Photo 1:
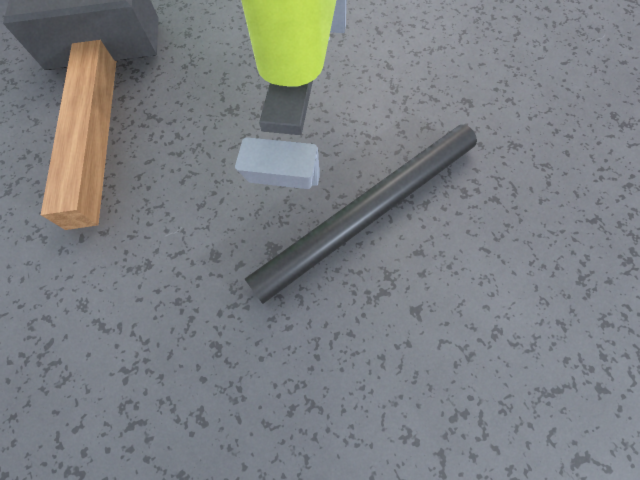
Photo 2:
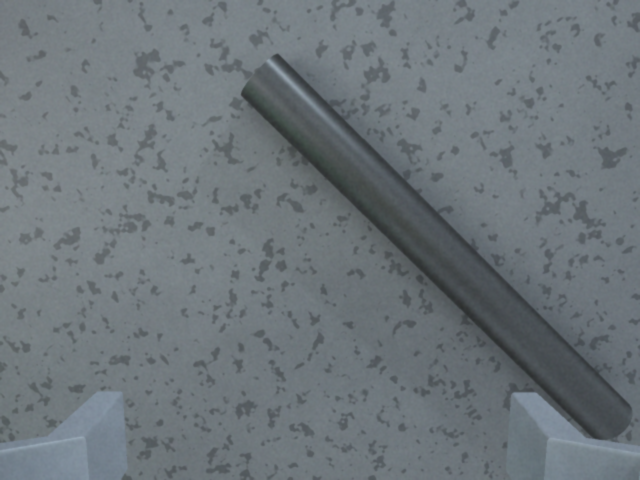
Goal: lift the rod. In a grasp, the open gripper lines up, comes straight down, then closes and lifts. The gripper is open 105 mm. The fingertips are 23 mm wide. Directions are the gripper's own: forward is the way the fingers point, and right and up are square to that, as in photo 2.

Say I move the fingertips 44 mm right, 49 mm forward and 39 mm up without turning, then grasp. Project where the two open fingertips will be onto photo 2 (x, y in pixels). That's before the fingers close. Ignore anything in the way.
(293, 256) and (587, 257)

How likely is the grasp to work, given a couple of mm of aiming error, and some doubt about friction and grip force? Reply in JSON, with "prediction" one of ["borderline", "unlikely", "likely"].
{"prediction": "likely"}

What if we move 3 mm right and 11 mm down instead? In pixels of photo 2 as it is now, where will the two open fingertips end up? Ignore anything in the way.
(140, 467) and (518, 468)

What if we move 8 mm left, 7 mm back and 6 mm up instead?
(83, 423) and (488, 424)
